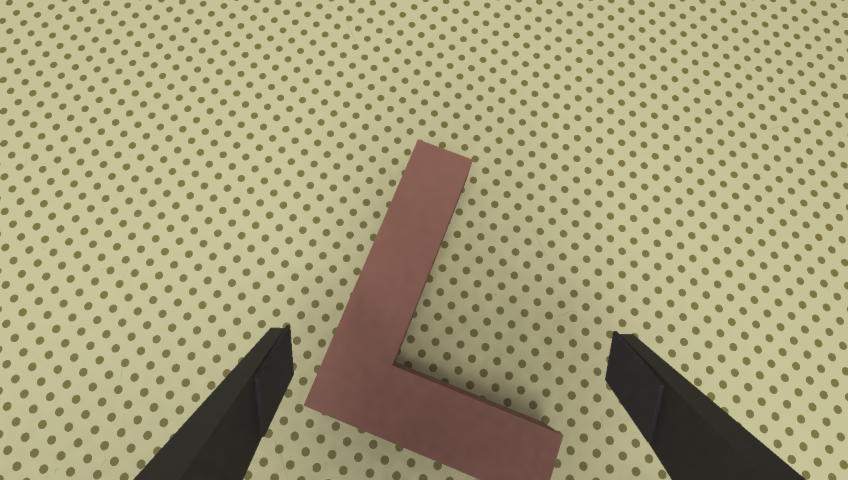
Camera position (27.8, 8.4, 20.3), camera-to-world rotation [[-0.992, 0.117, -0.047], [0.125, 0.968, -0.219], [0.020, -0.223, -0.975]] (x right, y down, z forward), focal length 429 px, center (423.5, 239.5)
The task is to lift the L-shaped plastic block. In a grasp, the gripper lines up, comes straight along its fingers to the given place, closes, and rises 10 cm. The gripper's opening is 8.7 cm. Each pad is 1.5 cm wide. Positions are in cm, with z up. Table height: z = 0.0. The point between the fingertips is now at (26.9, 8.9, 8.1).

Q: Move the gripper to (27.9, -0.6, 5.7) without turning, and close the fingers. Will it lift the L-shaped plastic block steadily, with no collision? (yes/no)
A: no

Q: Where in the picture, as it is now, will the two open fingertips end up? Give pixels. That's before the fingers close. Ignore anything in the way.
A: (270, 91) and (501, 98)

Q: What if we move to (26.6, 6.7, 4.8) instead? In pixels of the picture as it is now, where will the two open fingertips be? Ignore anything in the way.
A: (323, 283) and (565, 288)

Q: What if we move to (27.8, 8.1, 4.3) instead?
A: (294, 327) and (533, 332)
